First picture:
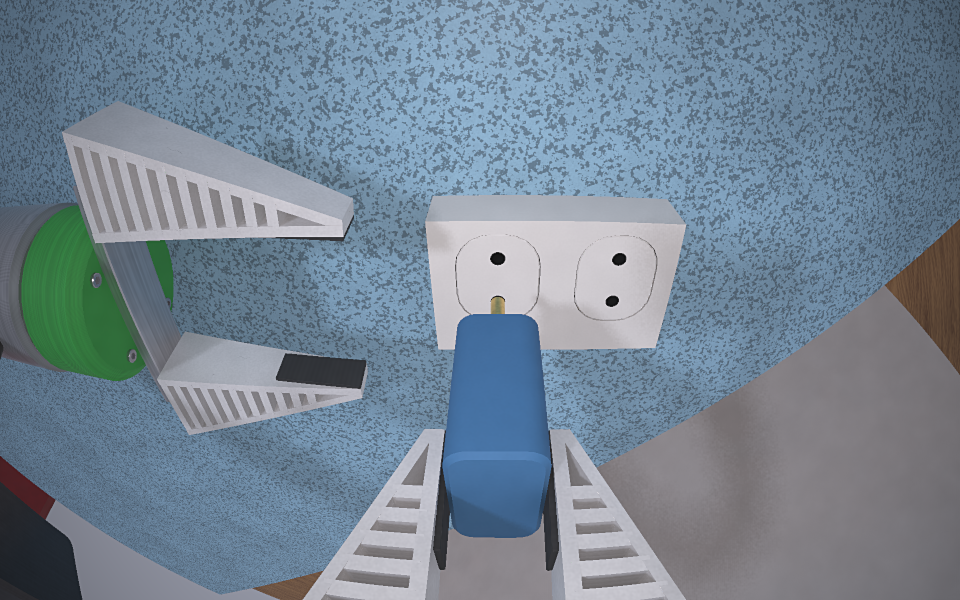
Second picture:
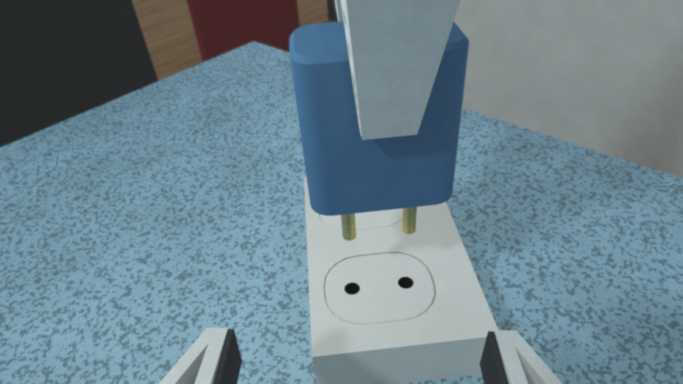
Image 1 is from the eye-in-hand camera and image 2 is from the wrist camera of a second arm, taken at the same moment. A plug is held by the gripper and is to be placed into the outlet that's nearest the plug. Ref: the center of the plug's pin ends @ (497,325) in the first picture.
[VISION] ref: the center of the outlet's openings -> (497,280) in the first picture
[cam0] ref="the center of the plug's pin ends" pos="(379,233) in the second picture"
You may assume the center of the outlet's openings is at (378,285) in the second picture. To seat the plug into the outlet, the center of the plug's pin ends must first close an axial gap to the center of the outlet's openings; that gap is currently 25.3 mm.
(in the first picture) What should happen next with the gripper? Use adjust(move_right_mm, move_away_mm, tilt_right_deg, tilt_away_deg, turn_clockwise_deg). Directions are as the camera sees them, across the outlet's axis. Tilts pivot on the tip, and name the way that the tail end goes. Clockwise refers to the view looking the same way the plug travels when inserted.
adjust(0.1, -0.3, 0, 0, 0)
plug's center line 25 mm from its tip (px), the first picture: (497,381)
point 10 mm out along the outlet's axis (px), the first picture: (497,296)
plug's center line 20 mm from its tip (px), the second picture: (378,184)
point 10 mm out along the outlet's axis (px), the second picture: (378,266)
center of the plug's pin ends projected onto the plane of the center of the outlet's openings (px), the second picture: (379,285)
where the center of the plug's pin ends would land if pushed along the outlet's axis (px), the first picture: (497,281)
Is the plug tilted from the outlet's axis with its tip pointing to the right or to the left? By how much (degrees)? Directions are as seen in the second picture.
0°
